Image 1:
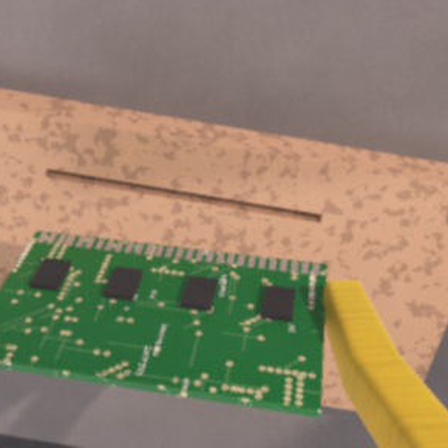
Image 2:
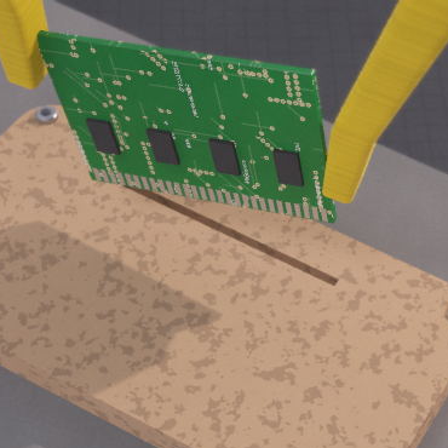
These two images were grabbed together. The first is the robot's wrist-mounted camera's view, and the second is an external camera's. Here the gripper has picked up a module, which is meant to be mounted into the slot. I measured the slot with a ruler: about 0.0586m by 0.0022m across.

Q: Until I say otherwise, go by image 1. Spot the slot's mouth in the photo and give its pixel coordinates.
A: (184, 195)
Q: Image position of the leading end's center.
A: (176, 249)
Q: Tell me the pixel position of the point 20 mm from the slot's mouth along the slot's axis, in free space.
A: (180, 255)
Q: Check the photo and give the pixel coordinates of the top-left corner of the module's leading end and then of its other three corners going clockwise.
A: (41, 230), (322, 262), (322, 269), (41, 237)
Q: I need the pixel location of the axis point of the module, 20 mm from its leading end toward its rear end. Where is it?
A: (154, 315)
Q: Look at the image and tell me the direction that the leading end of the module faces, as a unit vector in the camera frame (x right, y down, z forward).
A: [0.22, -0.38, 0.90]
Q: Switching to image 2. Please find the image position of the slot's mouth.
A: (226, 230)
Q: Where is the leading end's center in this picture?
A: (211, 199)
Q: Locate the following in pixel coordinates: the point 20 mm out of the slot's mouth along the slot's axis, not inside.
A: (219, 168)
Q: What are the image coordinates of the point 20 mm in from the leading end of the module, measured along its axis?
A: (189, 124)
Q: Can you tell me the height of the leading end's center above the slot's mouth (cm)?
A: 1.36
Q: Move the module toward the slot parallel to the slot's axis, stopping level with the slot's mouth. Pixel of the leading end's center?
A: (216, 240)
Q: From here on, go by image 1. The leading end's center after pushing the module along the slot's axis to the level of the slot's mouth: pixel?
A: (179, 209)
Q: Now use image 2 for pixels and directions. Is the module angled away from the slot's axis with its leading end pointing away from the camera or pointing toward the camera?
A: Toward
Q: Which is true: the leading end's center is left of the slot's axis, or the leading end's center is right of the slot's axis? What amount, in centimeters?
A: 0.26 cm left
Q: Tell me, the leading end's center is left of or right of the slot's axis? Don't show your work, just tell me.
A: Left
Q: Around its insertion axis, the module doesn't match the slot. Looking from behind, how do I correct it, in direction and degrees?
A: Clockwise by 10°
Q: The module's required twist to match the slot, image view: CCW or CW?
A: CW
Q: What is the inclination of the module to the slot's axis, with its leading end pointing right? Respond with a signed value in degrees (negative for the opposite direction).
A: 7
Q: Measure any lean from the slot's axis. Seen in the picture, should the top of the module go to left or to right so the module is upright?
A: right
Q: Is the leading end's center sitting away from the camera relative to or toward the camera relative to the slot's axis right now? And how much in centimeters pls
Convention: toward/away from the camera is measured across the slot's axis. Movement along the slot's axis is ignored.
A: 0.26 cm toward
